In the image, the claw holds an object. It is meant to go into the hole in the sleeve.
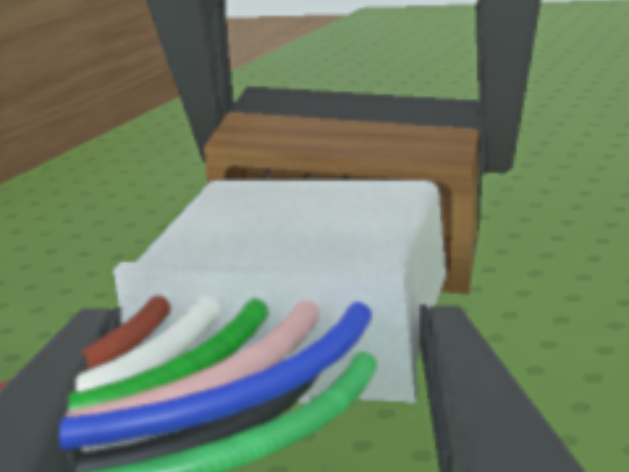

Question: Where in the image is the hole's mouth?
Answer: (336, 220)

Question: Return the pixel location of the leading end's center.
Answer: (323, 230)

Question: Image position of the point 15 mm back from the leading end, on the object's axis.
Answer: (293, 279)

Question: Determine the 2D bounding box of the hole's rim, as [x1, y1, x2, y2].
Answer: [223, 164, 452, 277]

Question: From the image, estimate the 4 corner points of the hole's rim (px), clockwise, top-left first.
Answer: (223, 164), (452, 183), (450, 277), (228, 254)

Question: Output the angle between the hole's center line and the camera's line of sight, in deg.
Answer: 31

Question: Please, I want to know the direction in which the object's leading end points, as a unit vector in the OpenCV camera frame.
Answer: [0.28, -0.22, 0.93]

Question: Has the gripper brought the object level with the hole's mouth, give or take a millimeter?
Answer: No

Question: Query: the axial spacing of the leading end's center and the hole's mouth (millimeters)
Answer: 8.9

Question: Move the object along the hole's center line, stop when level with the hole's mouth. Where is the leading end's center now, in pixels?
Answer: (336, 199)

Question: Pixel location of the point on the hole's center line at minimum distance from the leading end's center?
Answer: (323, 251)

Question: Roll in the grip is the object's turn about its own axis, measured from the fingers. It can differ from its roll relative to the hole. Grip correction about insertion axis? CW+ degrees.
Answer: +5°

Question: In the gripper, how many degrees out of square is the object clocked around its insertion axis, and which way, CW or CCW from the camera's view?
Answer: 5° CCW

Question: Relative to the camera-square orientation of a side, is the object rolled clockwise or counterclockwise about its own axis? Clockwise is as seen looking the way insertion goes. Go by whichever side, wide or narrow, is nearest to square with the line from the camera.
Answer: Counterclockwise

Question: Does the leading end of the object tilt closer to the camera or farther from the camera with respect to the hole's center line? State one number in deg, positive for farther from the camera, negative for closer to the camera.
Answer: +4

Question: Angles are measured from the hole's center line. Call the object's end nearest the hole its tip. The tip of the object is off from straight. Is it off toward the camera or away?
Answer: away

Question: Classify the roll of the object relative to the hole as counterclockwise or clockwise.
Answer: Counterclockwise

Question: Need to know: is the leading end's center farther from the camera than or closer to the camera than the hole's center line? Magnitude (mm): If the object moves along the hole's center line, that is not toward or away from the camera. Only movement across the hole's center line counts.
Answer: 3.3 mm closer

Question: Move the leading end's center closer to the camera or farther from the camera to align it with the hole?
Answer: Farther

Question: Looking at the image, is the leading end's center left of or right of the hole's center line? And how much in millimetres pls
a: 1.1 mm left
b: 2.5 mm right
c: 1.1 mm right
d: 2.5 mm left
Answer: a

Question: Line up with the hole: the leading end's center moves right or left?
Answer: Right

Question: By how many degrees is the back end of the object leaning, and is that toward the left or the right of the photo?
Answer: 4°, toward the left.

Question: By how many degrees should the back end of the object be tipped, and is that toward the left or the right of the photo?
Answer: 4°, toward the right.
